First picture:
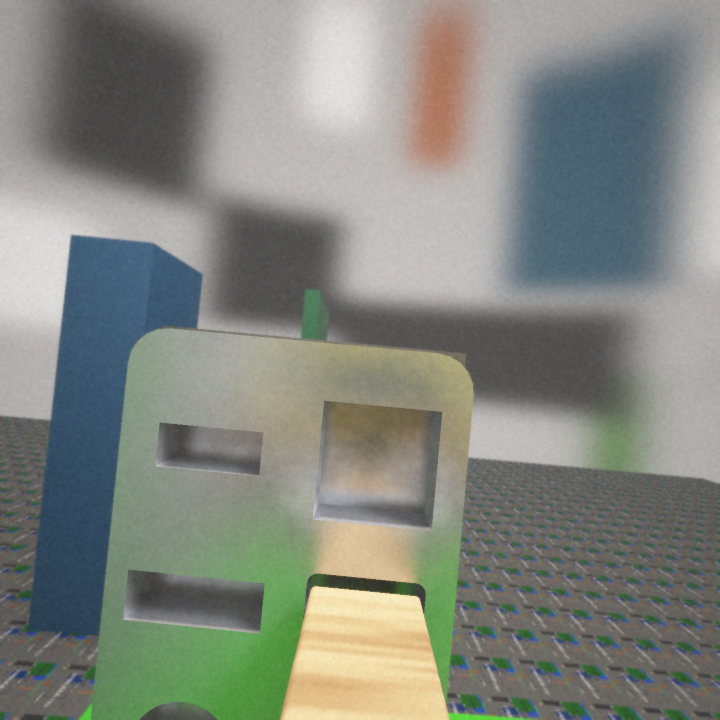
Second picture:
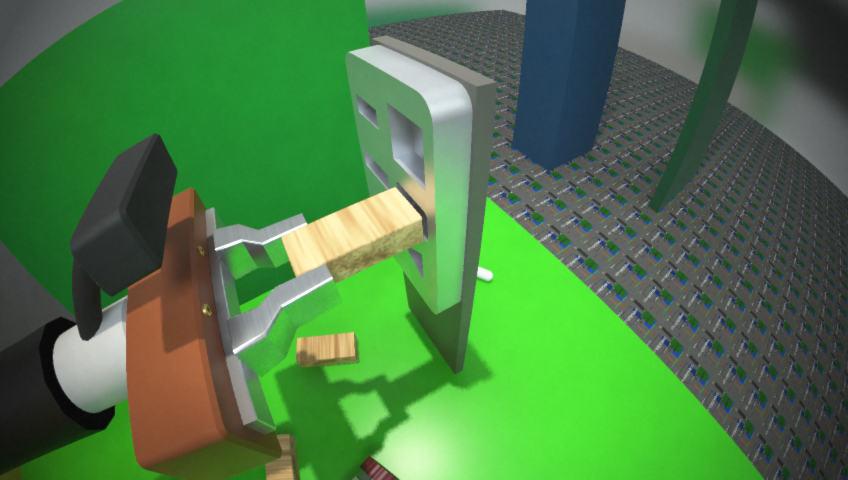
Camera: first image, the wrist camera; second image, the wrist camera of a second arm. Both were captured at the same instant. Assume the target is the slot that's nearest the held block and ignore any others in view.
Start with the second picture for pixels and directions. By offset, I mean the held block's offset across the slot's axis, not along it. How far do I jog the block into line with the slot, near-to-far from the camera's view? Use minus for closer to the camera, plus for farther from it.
-1 mm

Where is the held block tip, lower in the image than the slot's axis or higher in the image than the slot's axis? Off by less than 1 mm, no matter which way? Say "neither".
neither
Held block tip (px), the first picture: (362, 625)
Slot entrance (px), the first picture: (363, 618)
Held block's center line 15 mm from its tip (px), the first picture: (362, 679)
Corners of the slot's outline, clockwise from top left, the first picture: (307, 572), (426, 584), (419, 665), (300, 653)
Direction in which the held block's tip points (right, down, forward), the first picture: [0.01, 0.02, 1.00]
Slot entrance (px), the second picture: (412, 211)
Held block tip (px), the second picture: (409, 213)
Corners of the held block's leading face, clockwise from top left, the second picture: (394, 185), (422, 217), (424, 242), (398, 210)
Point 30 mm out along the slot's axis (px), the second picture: (353, 237)
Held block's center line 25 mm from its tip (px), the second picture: (361, 235)
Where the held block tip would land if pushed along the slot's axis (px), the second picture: (411, 212)
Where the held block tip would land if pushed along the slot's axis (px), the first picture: (362, 621)

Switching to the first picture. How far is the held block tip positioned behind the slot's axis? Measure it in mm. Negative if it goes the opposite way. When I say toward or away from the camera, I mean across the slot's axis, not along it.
1
